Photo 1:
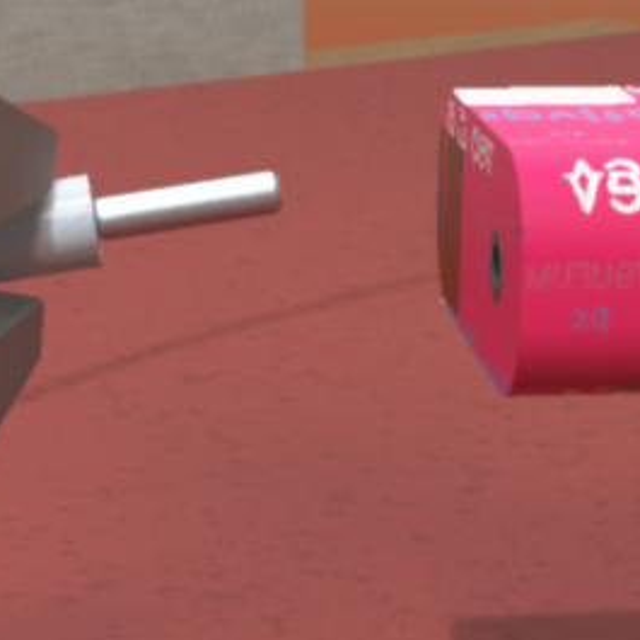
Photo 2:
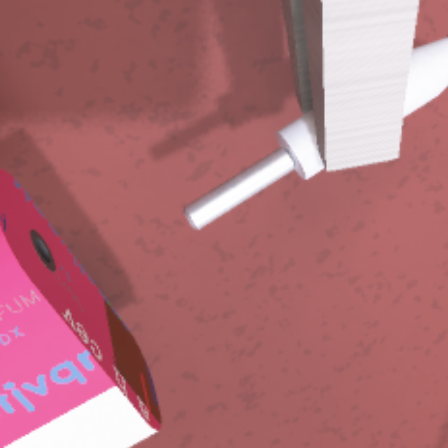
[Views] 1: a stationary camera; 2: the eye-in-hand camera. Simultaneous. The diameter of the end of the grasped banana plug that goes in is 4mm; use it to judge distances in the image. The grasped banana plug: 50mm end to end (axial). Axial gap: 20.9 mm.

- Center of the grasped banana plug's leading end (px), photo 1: (279,192)
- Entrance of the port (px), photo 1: (496,265)
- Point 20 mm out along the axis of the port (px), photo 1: (291,270)
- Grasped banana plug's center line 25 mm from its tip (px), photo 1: (22,233)
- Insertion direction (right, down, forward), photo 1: [0.99, -0.04, 0.10]
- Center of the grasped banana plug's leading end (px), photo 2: (187,220)
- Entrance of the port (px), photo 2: (42,250)
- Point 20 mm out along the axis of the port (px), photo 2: (166,187)
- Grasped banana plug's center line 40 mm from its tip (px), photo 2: (406,83)
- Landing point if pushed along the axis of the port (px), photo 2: (54,290)
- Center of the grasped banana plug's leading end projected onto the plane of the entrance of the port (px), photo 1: (494,188)
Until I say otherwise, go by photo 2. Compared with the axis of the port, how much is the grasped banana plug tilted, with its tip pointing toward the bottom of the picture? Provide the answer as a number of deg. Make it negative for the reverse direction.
+4
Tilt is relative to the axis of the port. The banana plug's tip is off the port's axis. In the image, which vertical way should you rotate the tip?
Up
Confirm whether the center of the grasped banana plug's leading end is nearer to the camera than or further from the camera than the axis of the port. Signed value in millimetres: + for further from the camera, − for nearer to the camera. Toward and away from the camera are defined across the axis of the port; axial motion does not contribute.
-4.5
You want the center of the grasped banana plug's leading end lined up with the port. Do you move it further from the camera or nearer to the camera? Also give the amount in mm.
Further, 4.5 mm
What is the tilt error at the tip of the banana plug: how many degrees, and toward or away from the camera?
7° toward the camera
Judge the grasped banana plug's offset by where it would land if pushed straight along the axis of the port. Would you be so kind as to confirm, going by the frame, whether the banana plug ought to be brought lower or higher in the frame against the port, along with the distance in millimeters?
Higher, 5.9 mm
